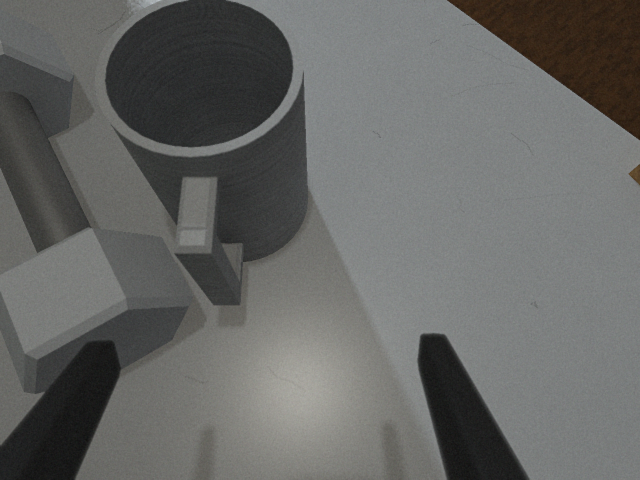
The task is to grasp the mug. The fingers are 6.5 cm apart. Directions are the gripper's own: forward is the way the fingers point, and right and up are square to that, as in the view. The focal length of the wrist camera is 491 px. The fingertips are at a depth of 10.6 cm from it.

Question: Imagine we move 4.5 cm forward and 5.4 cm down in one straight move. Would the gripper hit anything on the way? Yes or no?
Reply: No

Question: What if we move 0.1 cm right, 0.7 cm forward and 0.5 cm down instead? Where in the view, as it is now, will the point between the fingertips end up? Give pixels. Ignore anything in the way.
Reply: (275, 351)

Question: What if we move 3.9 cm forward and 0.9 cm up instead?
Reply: (276, 235)

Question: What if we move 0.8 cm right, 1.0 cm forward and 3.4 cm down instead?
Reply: (307, 426)
